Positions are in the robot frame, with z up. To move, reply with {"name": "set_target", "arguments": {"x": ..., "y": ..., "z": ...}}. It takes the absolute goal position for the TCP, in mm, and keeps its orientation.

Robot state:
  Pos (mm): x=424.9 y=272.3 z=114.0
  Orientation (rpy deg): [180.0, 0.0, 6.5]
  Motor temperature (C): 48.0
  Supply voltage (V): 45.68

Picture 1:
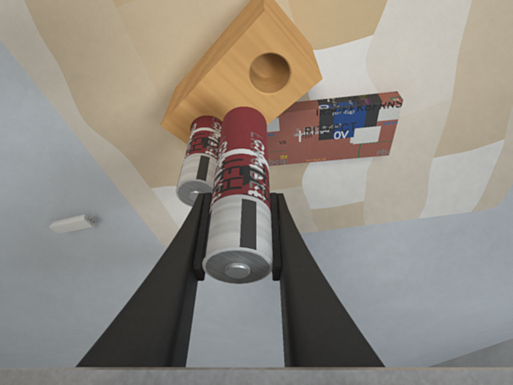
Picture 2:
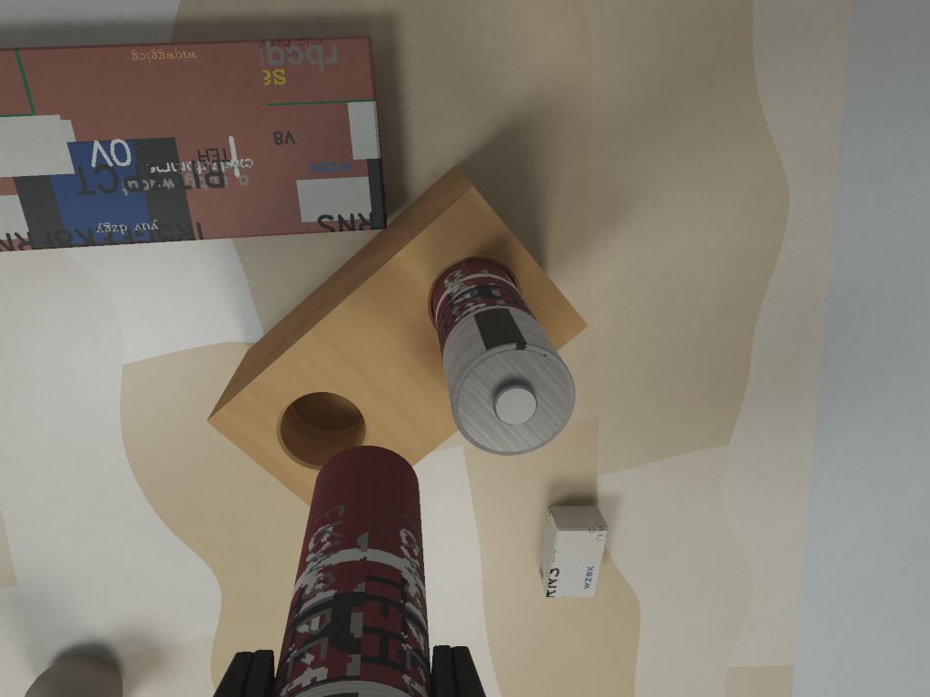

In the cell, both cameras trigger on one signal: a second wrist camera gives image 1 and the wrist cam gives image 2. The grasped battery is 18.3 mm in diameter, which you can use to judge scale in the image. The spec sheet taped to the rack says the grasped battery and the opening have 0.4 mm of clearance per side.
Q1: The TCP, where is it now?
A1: x=424.9 y=272.3 z=114.0
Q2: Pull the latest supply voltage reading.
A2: 45.68 V
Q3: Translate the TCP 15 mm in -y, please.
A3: {"name": "set_target", "arguments": {"x": 424.9, "y": 257.3, "z": 114.0}}
